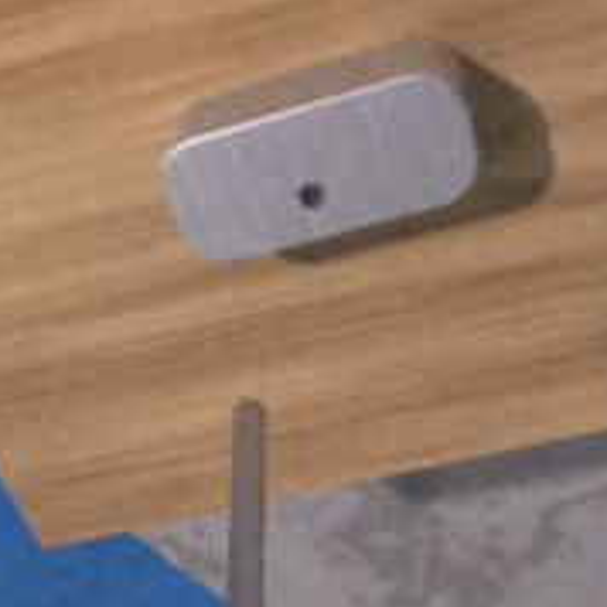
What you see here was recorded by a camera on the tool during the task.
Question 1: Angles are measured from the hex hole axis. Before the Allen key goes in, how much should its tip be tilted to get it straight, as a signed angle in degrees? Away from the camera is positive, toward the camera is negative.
+3°

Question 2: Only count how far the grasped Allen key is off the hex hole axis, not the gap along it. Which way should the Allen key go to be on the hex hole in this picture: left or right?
right

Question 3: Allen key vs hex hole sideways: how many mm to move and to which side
4.4 mm, right

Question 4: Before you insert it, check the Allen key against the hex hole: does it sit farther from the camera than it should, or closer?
Farther

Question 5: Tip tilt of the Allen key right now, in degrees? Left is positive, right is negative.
+5°
